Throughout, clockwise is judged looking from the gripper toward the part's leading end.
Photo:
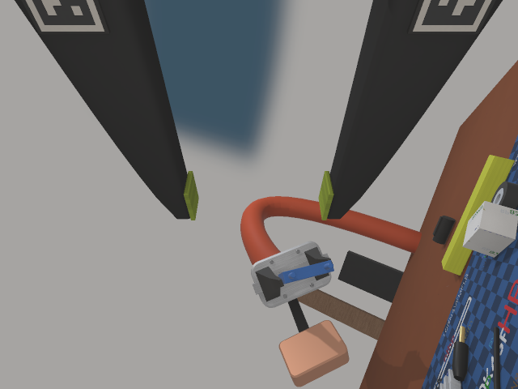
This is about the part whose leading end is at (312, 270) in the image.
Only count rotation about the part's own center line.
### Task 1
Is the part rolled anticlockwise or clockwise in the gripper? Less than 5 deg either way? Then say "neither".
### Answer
anticlockwise
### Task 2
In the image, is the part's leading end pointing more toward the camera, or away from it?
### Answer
toward
